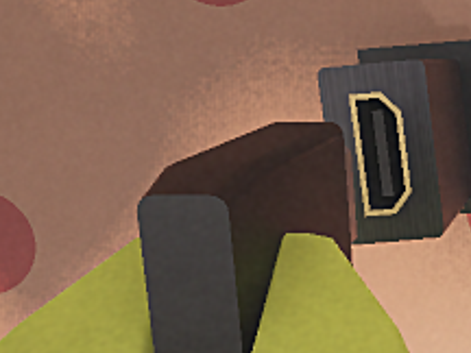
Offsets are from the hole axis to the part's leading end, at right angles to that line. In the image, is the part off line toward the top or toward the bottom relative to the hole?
Toward the bottom
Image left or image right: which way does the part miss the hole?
Image left
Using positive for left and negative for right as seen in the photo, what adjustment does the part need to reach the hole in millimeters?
-1.9 mm
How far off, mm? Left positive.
1.9 mm
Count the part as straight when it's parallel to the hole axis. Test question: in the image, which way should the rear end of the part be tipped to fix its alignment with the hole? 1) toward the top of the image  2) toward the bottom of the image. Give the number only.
1
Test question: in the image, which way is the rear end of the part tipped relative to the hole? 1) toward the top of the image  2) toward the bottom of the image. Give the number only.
2
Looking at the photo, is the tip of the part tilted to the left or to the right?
To the right.
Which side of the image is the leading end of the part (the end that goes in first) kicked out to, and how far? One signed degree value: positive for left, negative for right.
-2.6°
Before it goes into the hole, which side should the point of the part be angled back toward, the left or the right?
It should be angled back toward the left.
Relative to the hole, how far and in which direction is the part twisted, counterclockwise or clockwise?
It's twisted 4.7° clockwise.
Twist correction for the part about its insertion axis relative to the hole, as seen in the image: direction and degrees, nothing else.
counterclockwise 4.7°
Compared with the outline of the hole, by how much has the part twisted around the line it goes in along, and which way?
Clockwise, 4.7°.
